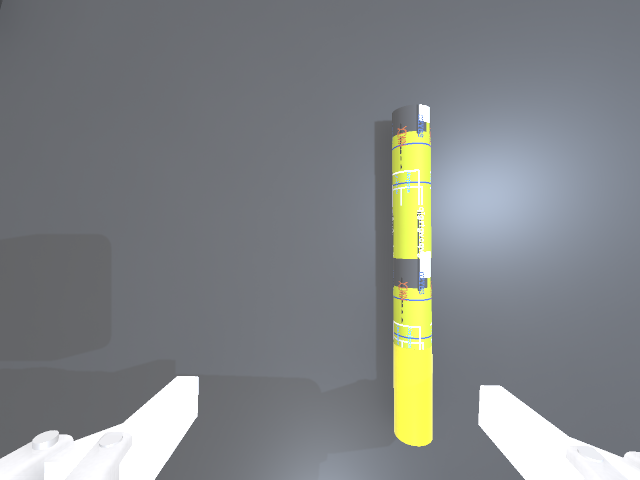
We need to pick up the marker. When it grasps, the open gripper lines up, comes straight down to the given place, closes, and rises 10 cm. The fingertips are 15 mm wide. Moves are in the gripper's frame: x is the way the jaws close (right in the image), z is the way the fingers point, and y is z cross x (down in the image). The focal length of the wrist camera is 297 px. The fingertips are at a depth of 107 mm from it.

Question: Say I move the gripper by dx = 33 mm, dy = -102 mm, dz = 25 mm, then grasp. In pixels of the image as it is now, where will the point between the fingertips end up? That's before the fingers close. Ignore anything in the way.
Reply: (417, 140)

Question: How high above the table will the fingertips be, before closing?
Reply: 6 mm

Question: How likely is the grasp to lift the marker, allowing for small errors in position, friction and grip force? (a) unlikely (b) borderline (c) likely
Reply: c

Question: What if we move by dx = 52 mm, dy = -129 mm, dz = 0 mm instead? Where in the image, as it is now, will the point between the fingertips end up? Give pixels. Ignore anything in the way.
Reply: (499, 43)

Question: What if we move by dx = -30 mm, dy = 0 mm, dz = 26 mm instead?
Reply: (268, 366)

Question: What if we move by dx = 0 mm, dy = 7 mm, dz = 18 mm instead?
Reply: (335, 394)

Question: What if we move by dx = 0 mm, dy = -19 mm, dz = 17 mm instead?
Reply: (337, 331)

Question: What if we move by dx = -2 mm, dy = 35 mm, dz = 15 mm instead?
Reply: (328, 464)

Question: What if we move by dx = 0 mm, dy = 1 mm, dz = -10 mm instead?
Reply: (340, 420)
